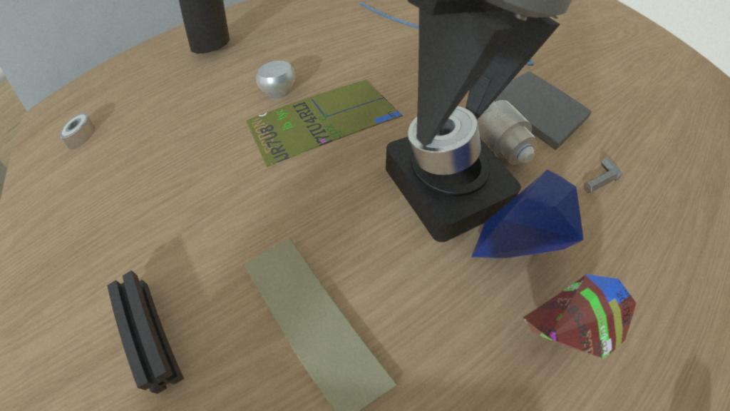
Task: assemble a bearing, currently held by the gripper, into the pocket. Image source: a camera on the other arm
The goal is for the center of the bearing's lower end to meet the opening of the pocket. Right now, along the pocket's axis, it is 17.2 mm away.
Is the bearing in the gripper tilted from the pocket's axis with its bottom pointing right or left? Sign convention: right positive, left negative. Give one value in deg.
+19

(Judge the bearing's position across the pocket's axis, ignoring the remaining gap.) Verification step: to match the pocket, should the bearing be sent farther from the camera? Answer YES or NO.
YES

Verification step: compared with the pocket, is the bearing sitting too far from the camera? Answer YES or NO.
NO
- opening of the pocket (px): (451, 161)
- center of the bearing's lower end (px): (447, 149)
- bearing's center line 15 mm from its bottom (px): (442, 130)
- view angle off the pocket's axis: 46°
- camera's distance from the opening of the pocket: 22.1 cm
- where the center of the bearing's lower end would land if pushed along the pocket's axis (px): (443, 169)
